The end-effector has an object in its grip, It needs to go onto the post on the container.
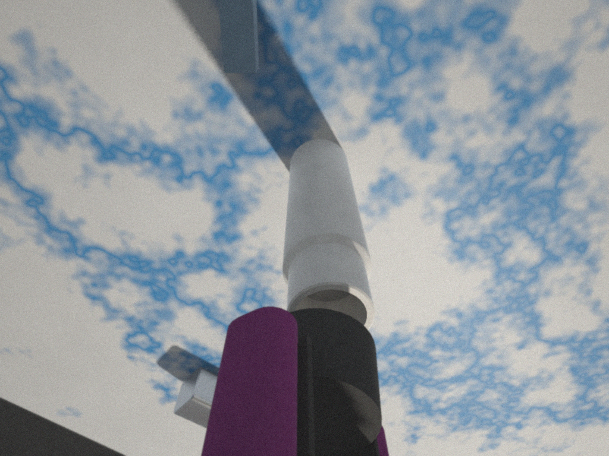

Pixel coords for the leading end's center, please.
(318, 349)
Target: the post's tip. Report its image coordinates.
(330, 317)
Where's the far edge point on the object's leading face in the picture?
(321, 385)
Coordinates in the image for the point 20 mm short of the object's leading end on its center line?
(314, 414)
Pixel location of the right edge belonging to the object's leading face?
(375, 350)
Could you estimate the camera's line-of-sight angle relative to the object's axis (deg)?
48 degrees
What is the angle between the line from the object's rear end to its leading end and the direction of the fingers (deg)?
6 degrees
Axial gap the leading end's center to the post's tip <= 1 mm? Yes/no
no
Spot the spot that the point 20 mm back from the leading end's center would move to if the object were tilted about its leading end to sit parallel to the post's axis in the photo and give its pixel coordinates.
(321, 415)
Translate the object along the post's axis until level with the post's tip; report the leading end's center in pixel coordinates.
(317, 323)
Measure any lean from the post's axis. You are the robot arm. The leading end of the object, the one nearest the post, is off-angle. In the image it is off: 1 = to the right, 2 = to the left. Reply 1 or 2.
1
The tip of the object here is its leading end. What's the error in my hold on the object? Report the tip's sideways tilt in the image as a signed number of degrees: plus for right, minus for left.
5°
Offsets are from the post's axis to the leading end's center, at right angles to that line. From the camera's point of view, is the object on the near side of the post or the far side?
The far side.
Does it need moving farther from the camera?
No.
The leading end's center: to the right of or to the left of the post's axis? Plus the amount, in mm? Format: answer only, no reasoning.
left, 3.9 mm
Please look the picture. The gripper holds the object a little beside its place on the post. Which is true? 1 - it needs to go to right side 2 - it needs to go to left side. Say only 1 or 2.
1
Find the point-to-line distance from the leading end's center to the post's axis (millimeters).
4.5 mm
